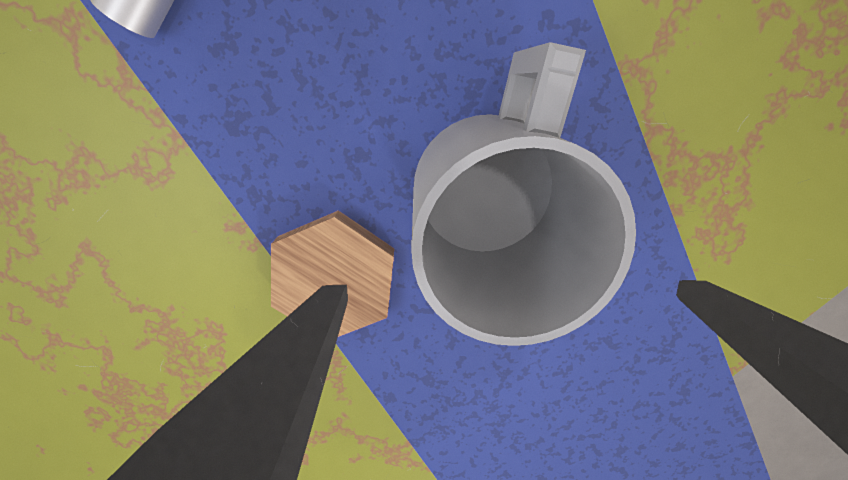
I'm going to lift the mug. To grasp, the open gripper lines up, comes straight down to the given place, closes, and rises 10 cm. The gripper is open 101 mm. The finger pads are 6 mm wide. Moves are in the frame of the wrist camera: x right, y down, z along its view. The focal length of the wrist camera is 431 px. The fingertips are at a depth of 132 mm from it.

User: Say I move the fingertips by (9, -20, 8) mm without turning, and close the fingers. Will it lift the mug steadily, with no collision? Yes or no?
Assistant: No

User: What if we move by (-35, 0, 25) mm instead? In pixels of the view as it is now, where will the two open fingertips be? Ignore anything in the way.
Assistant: (263, 283) and (541, 280)

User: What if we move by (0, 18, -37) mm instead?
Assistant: (317, 395) and (775, 388)

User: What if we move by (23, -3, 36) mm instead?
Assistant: (423, 272) and (682, 269)

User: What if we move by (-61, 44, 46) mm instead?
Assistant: (219, 385) and (465, 382)
